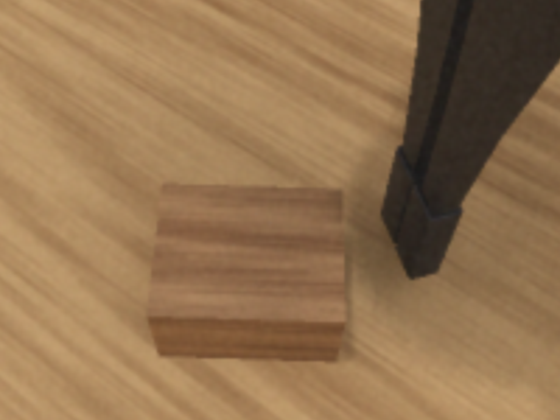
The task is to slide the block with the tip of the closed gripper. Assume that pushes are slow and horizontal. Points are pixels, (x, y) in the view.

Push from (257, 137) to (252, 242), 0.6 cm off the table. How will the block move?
It slides along with almost no turn.

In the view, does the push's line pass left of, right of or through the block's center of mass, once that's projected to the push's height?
Through it

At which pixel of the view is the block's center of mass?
(249, 273)

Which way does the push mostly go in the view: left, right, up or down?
down
